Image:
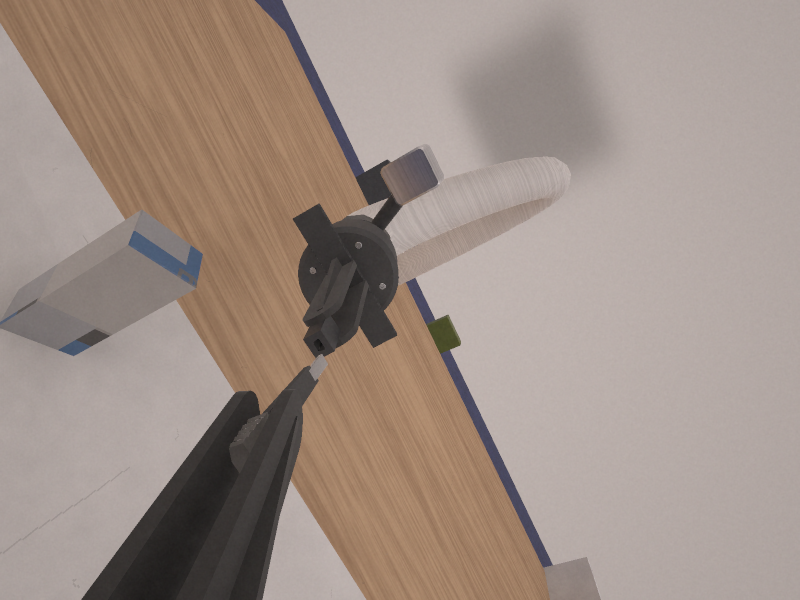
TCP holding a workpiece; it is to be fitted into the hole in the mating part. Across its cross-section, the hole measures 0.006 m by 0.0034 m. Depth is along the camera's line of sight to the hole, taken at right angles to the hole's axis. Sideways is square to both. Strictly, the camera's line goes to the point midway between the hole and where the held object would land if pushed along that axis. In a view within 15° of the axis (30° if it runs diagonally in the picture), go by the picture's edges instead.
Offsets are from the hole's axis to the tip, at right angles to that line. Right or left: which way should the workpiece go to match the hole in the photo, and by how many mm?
Left, 3.5 mm
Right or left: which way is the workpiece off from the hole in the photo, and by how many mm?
Right, 3.5 mm
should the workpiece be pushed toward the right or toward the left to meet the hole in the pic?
toward the left
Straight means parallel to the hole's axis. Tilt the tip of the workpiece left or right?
Left
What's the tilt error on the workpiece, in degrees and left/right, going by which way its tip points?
10° right
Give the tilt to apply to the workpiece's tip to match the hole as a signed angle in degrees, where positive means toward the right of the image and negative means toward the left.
-10°
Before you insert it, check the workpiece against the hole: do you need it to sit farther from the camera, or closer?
Farther
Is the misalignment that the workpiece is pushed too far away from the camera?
No
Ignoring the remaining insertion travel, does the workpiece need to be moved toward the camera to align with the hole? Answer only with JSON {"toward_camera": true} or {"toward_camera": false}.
{"toward_camera": false}
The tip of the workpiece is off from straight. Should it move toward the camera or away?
away
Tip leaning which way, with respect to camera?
Toward the camera.
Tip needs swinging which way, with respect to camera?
Away from the camera.
